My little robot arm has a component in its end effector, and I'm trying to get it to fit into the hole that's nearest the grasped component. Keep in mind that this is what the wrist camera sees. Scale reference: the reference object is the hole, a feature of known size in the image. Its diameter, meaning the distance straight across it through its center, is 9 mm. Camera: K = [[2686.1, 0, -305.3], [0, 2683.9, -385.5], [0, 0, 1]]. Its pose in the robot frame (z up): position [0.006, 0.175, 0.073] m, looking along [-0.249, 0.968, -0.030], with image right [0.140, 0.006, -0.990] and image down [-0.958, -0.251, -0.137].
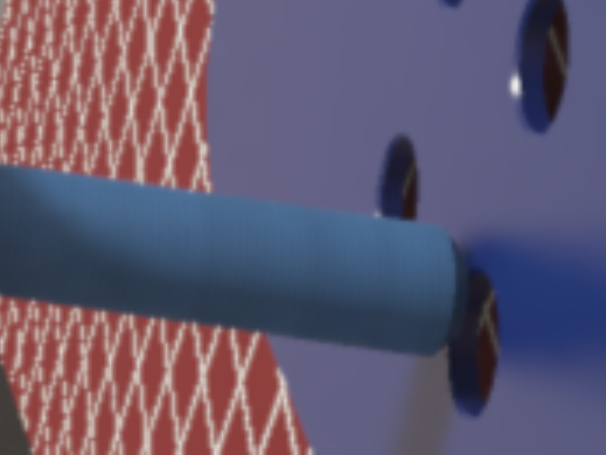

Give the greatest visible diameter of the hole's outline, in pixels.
144
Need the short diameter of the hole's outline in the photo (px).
48
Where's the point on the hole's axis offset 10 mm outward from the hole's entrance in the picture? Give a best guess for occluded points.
(318,323)
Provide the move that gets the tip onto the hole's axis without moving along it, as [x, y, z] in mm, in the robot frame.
[-0.9, -4.7, 0.0]
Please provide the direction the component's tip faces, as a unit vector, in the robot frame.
[0.00, -0.01, -1.00]
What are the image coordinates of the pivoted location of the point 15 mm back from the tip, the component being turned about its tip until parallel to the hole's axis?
(227,264)
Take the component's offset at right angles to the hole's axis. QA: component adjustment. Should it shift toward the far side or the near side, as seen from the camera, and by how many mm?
Near side, 4 mm
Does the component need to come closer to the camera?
Yes.
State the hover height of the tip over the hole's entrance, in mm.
0
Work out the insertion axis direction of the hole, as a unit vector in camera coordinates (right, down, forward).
[0.99, 0.14, 0.03]
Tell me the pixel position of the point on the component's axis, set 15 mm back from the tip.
(227,261)
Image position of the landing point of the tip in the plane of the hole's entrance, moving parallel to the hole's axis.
(455,294)
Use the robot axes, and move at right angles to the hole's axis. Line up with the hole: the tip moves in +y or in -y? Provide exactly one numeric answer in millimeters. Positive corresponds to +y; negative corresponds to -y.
-5
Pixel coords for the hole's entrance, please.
(472,343)
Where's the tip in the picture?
(453,293)
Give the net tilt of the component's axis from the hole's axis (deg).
0.8
